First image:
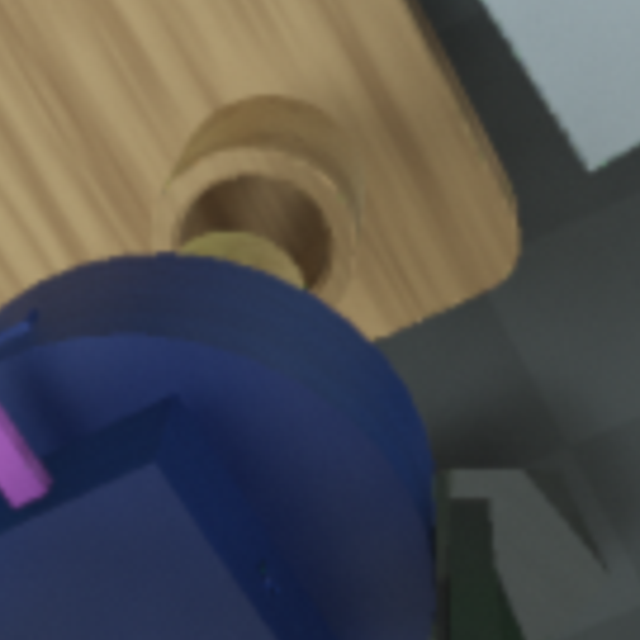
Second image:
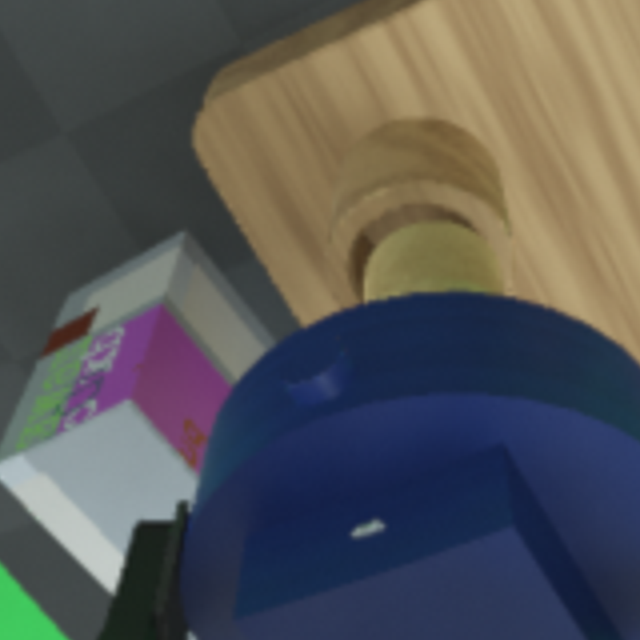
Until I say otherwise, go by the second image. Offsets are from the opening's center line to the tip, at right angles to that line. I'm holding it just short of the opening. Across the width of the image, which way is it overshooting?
To the right.

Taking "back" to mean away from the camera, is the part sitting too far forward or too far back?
too far forward

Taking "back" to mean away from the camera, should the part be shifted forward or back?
back
